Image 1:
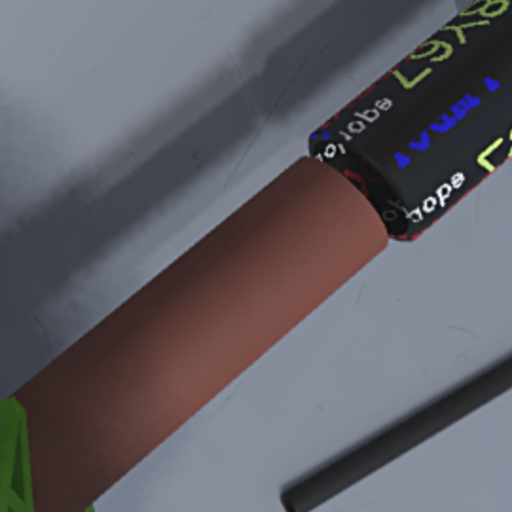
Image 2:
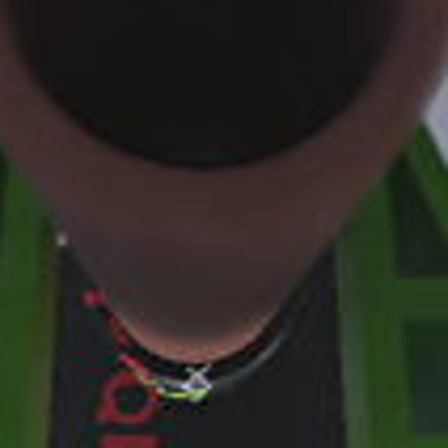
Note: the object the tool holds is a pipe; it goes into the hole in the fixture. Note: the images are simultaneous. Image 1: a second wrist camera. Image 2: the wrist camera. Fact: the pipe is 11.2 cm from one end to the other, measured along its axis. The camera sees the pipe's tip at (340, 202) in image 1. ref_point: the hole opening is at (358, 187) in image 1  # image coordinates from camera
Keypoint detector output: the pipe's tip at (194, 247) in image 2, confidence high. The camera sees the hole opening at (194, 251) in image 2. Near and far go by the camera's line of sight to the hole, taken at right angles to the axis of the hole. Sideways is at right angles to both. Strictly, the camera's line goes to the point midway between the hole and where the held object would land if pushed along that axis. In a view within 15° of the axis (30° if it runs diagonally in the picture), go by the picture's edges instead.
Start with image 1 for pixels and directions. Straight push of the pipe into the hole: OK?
Yes. It's lined up and straight, so push it straight in.
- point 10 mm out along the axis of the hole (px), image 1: (304, 233)
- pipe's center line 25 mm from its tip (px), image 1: (199, 321)
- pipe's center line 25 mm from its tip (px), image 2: (195, 217)
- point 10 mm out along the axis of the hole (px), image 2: (194, 239)
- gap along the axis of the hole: 3.3 mm
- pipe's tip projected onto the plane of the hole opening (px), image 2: (194, 250)
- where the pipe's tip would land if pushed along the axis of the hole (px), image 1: (358, 187)
